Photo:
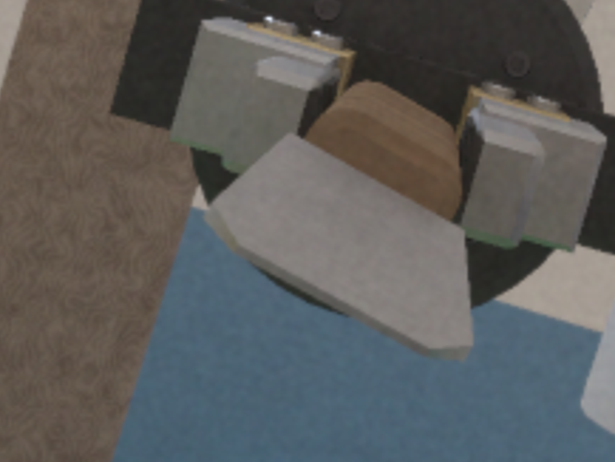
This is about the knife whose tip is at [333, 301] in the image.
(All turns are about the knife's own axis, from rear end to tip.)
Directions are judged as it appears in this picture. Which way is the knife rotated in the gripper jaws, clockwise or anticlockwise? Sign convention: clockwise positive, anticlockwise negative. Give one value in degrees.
14
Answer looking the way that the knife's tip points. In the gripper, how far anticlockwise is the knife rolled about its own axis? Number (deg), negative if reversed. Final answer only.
14
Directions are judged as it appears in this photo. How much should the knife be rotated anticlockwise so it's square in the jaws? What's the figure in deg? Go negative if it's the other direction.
14
